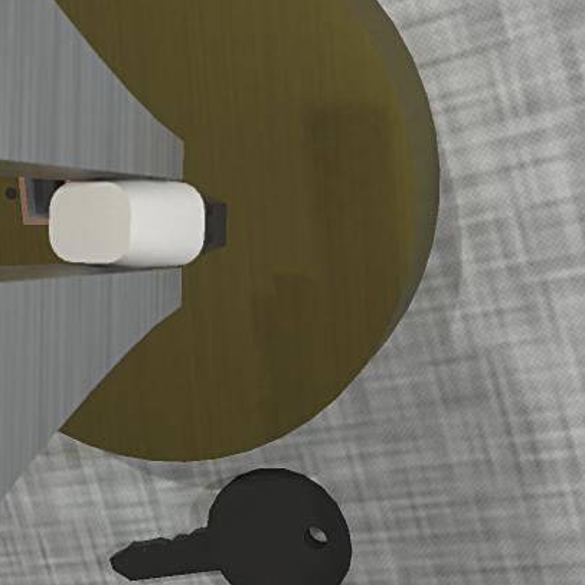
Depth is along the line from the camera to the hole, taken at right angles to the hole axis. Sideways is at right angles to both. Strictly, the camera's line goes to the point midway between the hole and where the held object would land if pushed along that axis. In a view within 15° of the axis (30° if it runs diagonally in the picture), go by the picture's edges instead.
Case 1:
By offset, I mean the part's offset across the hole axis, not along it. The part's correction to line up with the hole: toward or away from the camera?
Away

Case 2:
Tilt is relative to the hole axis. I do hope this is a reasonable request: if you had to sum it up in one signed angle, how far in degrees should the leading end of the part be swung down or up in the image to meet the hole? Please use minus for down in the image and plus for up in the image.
+12°

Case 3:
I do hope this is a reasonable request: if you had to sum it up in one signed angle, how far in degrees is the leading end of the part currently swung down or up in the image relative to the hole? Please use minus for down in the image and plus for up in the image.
-12°
